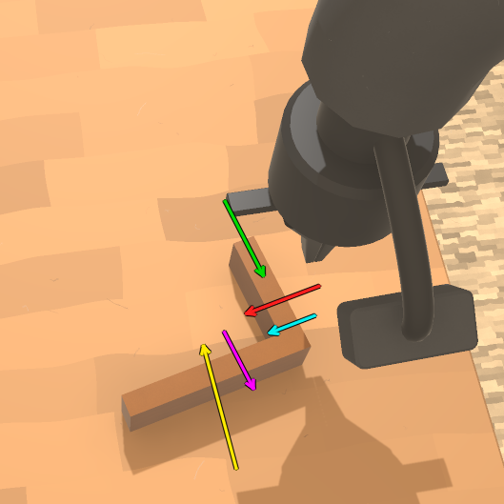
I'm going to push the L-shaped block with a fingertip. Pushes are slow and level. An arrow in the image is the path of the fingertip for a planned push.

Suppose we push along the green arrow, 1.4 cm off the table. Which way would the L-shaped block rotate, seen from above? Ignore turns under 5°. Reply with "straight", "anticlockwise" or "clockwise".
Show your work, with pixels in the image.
The push goes from [224, 201] to [263, 275].
In the image, it goes mostly down.
The center of mass is at [232, 347].
The push's line passes right of the center of mass.
Pushing down, right of the center of mass, turns it clockwise.
Answer: clockwise
